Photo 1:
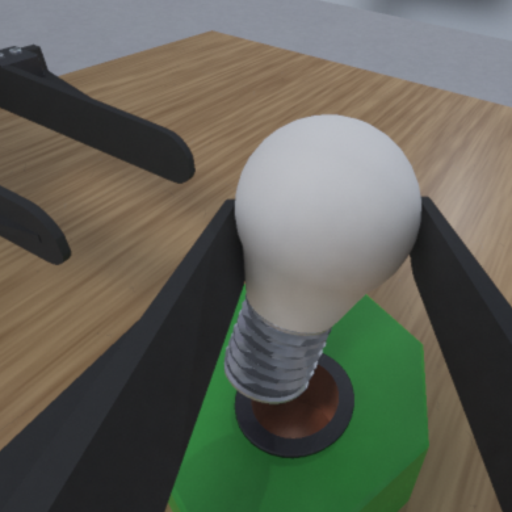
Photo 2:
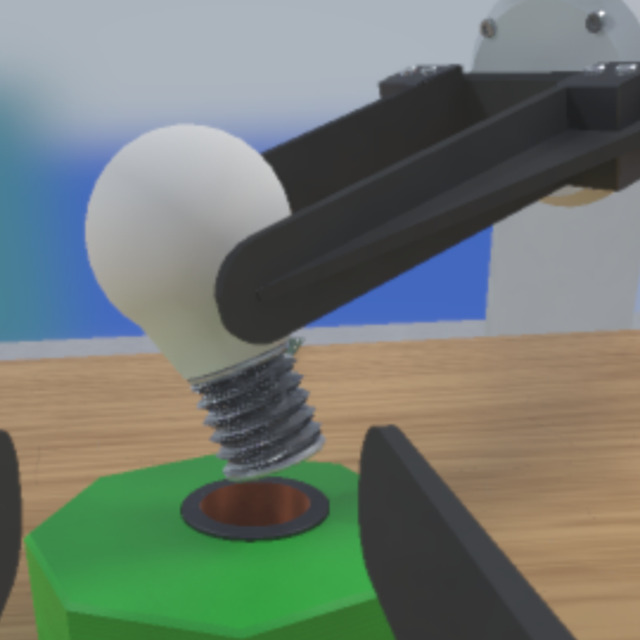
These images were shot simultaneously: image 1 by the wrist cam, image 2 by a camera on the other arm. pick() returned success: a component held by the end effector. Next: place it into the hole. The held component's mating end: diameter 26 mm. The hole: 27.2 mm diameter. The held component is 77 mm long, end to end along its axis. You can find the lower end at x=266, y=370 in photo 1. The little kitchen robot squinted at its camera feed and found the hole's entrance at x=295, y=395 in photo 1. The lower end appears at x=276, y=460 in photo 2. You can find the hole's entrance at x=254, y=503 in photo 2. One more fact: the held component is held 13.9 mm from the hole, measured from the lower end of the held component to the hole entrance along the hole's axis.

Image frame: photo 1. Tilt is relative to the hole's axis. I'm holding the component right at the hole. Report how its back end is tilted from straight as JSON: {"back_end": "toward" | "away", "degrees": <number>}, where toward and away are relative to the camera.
{"back_end": "away", "degrees": 11}
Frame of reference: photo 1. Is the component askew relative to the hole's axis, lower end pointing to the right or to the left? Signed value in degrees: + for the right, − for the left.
-18
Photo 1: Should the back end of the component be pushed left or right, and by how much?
Left, 18°
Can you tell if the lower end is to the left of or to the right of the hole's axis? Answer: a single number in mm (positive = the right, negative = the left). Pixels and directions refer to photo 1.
-9
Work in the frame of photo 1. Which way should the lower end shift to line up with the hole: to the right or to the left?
Right
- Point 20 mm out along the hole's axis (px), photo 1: x=296, y=356
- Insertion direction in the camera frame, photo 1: [-0.09, 0.79, 0.60]
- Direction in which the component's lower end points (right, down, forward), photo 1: [-0.36, 0.86, 0.37]
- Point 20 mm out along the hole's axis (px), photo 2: x=252, y=427
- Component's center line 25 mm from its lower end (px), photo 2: x=238, y=361
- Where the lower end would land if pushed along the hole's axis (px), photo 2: x=277, y=514
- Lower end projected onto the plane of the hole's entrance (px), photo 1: x=267, y=397
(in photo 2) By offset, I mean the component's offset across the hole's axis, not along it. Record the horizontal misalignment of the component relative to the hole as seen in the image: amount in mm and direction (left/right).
5 mm right
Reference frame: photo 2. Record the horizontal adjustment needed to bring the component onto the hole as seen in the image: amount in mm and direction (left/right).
5 mm left
